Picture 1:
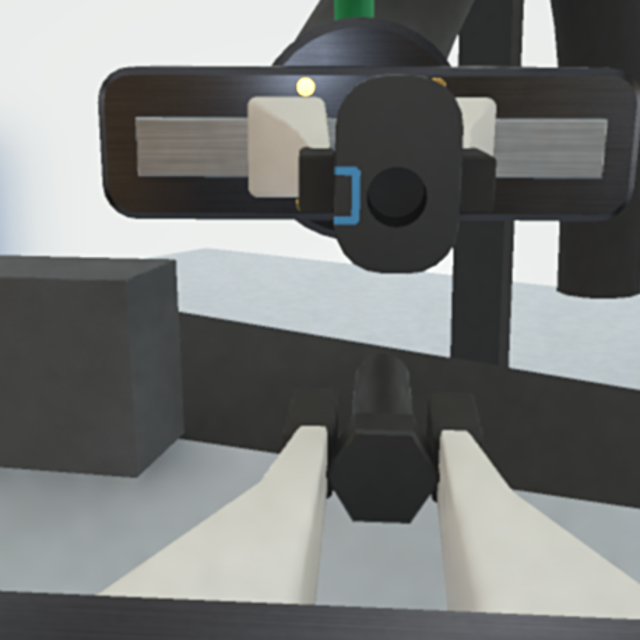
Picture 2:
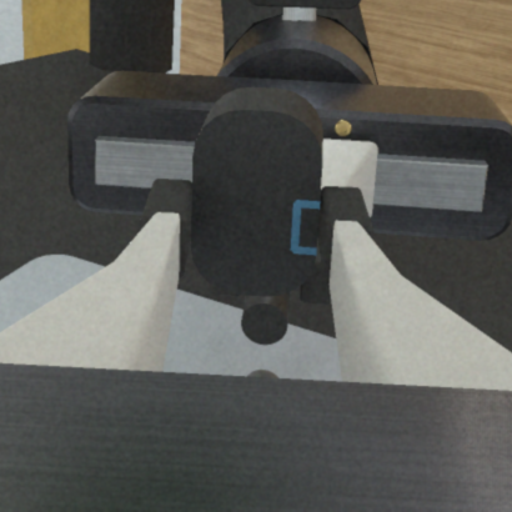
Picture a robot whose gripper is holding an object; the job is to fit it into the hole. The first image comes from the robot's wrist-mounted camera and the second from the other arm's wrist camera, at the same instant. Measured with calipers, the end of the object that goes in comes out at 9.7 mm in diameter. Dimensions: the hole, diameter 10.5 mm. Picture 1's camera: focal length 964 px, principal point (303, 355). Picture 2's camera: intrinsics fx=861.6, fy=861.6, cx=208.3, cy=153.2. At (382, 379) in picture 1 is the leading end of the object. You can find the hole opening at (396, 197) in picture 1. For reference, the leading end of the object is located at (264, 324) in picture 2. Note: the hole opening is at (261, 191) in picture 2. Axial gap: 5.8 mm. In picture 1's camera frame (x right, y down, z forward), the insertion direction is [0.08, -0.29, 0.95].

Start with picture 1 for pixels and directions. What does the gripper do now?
Shift the object 2 mm right and 32 mm toward the top of the picture. Then push it straight in.

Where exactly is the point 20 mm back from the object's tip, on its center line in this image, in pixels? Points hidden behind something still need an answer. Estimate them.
(382, 419)

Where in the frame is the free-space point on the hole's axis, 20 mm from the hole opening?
(398, 215)

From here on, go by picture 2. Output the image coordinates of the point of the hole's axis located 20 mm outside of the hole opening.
(267, 158)

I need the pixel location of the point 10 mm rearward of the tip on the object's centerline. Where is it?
(267, 301)

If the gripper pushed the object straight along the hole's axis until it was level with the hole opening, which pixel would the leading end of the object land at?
(262, 338)

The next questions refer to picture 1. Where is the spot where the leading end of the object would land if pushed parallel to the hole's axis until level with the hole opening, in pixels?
(382, 369)

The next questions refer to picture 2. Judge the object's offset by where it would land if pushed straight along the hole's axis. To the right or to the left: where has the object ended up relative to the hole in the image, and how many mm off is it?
To the right, 5 mm

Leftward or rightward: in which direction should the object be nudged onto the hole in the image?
Leftward
